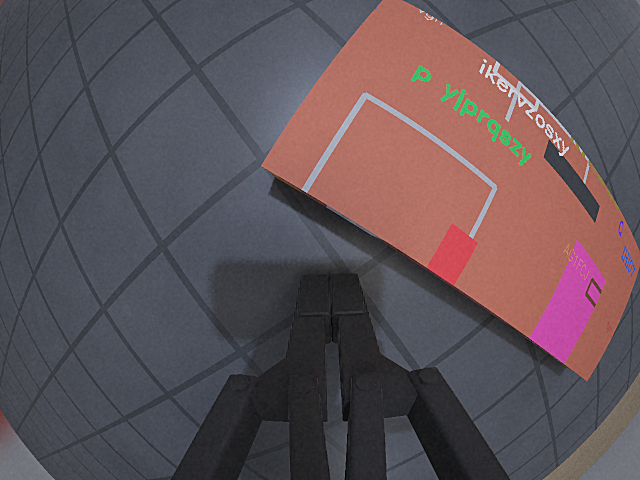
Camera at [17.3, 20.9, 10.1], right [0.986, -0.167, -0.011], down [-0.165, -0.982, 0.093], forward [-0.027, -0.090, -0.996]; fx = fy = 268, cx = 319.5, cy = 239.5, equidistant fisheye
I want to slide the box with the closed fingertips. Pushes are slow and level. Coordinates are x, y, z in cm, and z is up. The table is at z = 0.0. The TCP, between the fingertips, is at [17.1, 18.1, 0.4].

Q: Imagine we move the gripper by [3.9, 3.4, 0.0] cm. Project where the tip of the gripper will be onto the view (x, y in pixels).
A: [415, 183]

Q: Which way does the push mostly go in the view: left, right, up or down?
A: up

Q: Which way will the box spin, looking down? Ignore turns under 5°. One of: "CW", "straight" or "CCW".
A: CW
